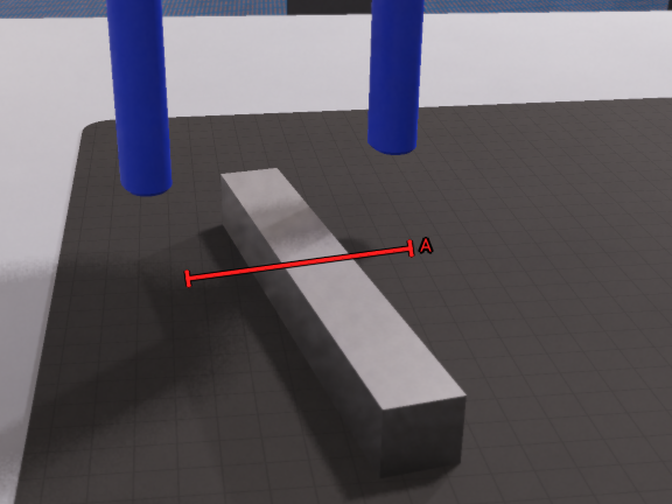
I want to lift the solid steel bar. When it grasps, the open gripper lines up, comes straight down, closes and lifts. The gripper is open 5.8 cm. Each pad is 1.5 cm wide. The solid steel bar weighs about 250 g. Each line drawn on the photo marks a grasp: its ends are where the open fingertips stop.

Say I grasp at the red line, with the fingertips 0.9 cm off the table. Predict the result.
It's held firmly, and lifts cleanly.
